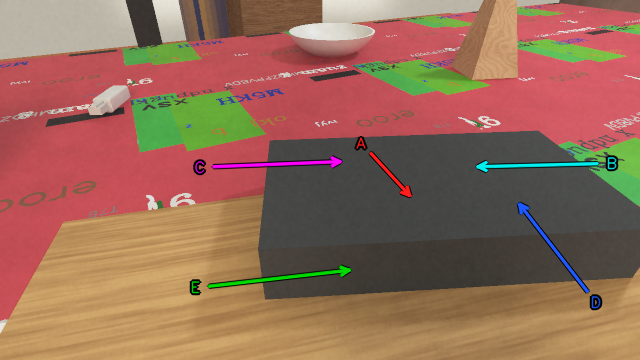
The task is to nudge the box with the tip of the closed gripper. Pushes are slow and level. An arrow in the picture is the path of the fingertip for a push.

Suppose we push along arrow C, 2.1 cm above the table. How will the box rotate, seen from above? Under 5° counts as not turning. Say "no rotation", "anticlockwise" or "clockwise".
clockwise

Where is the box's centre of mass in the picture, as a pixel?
(426, 199)
